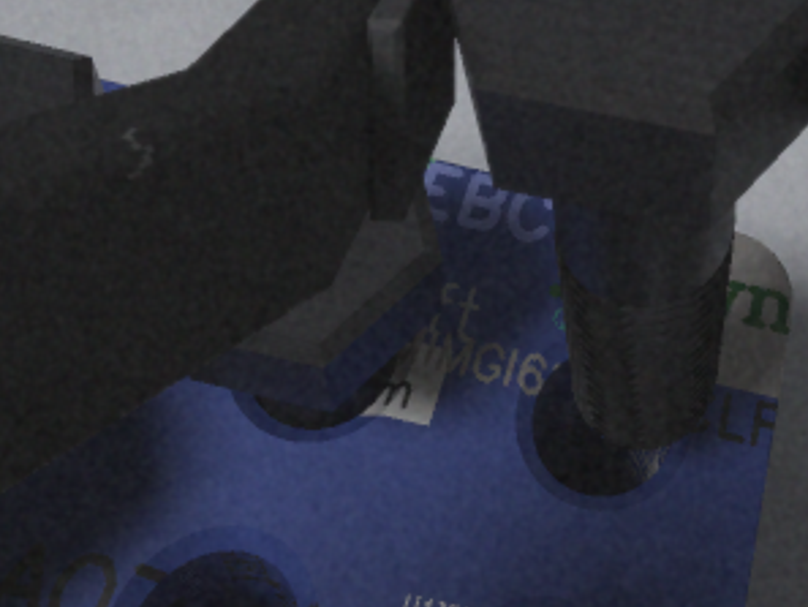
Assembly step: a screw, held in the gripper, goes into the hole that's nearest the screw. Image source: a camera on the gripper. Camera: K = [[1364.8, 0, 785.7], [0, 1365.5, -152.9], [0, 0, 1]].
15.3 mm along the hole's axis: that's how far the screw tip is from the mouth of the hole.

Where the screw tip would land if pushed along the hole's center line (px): (630, 421)
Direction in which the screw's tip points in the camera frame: [-0.08, 0.63, 0.77]
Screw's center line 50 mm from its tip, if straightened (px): (713, 176)
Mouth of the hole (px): (605, 414)
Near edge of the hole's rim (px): (582, 488)
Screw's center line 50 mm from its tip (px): (645, 174)
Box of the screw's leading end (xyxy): [579, 314, 710, 447]

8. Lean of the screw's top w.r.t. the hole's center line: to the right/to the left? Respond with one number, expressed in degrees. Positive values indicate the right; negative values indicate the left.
-6

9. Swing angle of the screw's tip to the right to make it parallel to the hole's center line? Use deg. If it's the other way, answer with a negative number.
-6

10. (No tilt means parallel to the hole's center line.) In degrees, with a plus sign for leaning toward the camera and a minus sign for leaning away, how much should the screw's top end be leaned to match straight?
-2°

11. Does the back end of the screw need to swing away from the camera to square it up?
Yes
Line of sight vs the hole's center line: 18°
